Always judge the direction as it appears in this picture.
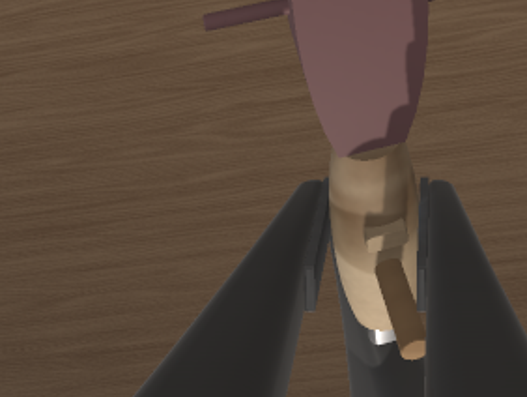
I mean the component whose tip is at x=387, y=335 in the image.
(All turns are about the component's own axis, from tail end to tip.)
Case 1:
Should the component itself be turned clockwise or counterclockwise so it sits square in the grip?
clockwise
